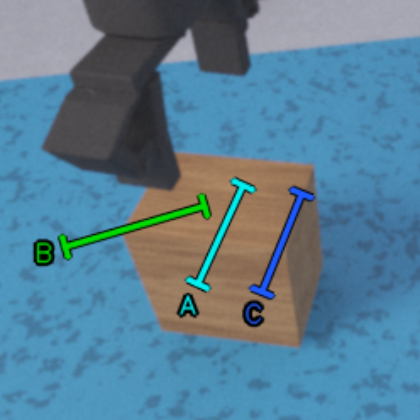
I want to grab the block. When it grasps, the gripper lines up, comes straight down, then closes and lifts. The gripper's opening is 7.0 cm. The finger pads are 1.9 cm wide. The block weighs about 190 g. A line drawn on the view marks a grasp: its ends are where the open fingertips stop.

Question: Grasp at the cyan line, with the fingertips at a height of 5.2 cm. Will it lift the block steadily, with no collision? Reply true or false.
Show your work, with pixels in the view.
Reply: Open fingertips: (197, 283) and (243, 185)
Way in: clear.
The fingers overlap it by 2.1 cm from their tips.
Width at the pads: 5.9 cm
Once gripped, the pads press on it head-on.
Weight: about 190 g
Center of mass: (235, 250), 0.3 cm horizontally from the middle of where it's gripped
The pads can hold that.
Answer: true
